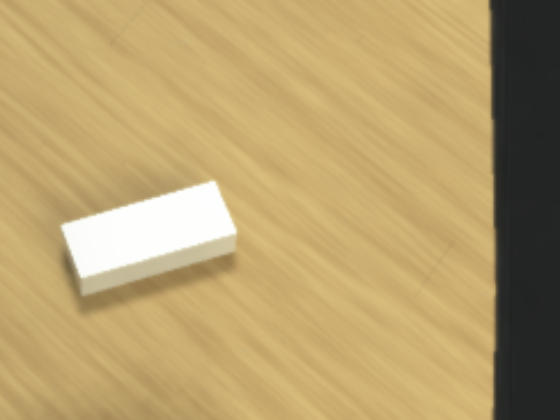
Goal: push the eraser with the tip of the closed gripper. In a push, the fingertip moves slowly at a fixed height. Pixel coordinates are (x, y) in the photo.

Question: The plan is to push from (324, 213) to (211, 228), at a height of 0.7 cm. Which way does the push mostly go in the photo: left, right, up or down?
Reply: left

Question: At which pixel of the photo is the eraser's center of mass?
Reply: (148, 238)

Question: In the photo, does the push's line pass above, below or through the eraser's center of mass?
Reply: Through it

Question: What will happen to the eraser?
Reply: It slides along with almost no turn.
